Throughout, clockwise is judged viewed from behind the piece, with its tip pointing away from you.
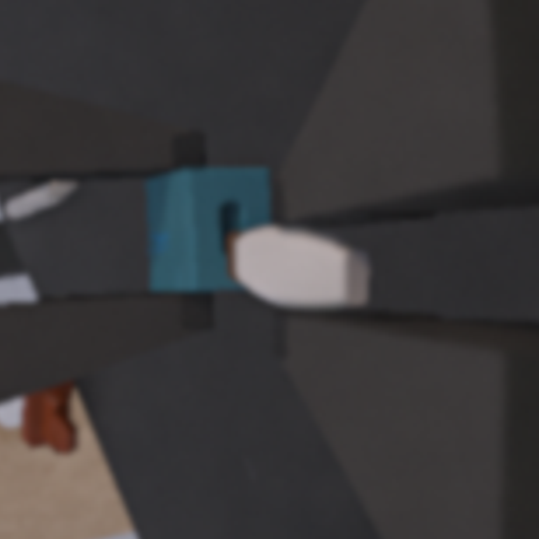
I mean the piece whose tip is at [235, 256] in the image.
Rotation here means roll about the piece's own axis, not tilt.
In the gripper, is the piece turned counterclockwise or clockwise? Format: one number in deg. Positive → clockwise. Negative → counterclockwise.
0
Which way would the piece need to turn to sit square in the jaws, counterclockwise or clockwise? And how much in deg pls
0 degrees
